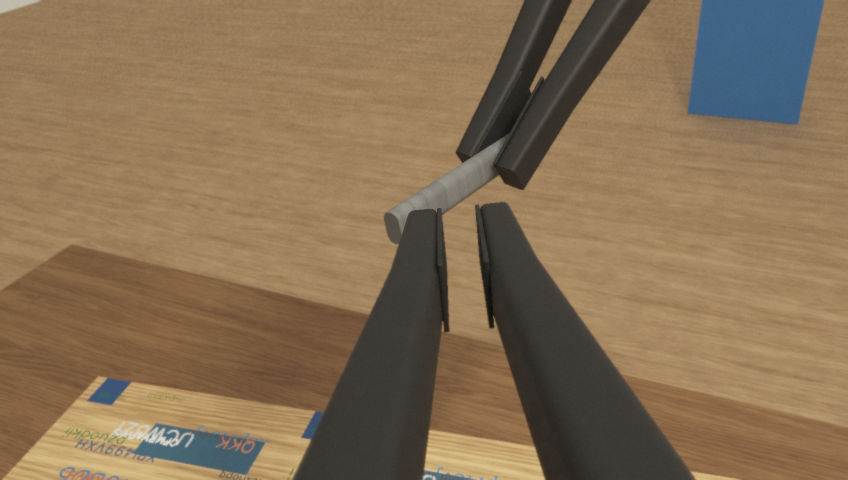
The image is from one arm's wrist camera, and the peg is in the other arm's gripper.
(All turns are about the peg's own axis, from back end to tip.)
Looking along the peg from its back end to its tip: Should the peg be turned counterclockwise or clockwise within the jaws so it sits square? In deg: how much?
Counterclockwise, 14 degrees

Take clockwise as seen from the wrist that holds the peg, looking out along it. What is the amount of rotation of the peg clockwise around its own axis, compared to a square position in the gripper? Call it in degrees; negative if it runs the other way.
+14

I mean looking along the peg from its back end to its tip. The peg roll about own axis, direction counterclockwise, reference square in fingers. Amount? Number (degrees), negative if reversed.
-14
